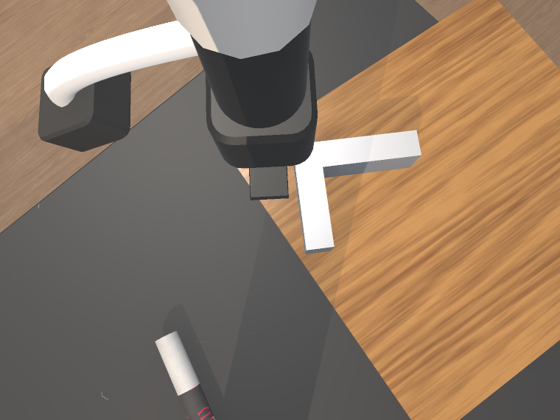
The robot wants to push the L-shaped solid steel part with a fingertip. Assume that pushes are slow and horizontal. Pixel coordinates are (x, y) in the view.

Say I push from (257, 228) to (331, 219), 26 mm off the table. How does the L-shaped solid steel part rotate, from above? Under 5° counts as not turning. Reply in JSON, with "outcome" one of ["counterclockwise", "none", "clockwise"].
{"outcome": "counterclockwise"}
